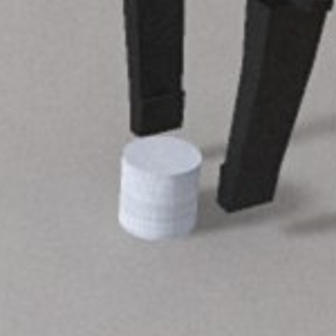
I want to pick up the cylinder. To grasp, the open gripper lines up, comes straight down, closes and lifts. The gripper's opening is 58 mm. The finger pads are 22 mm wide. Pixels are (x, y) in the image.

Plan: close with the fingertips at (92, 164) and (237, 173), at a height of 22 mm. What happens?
It's held firmly, and lifts cleanly.
